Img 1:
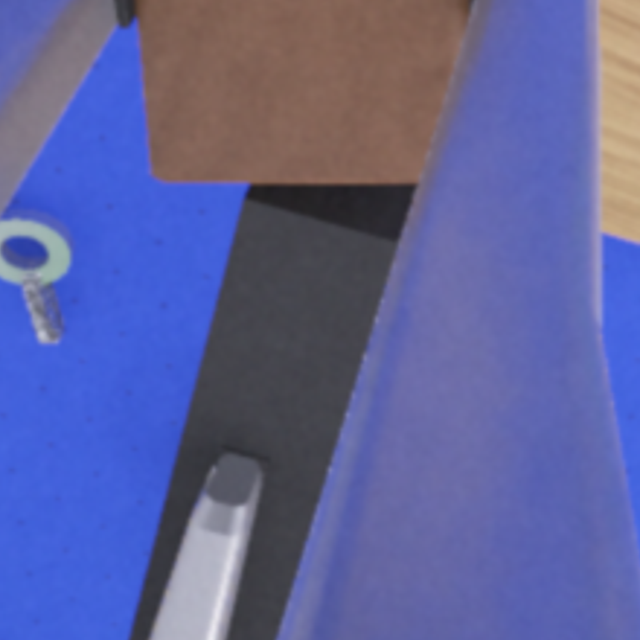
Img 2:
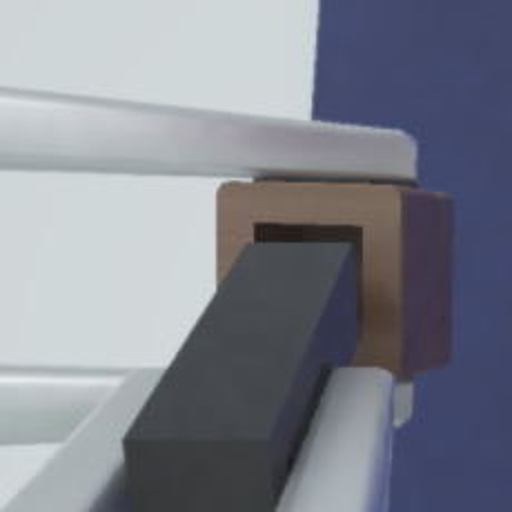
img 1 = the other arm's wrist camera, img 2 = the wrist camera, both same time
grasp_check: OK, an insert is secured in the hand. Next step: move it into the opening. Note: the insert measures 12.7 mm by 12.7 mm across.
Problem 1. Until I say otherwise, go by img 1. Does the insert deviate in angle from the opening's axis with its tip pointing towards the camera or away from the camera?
towards

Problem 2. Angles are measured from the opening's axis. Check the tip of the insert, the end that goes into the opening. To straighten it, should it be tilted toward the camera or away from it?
Away from it

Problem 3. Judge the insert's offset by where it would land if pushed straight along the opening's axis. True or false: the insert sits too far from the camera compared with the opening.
True
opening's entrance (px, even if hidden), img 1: (346, 122)
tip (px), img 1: (339, 175)
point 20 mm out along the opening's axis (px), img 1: (359, 347)
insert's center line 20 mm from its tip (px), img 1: (287, 359)
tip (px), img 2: (303, 292)
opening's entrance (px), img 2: (307, 281)
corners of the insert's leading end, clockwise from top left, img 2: (246, 242), (352, 243), (358, 340), (256, 340)
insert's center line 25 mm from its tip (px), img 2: (264, 374)
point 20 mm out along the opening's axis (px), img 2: (244, 285)
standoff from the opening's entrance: 5.2 mm
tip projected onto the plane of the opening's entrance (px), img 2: (318, 291)
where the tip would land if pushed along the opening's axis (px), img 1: (335, 116)

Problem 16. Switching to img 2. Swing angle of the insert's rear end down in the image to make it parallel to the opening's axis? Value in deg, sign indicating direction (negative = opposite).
-20

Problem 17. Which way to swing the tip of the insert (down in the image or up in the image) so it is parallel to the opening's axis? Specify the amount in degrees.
20° down

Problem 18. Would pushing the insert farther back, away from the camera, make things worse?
No

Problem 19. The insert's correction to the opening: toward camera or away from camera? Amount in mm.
Away from camera, 1.3 mm.
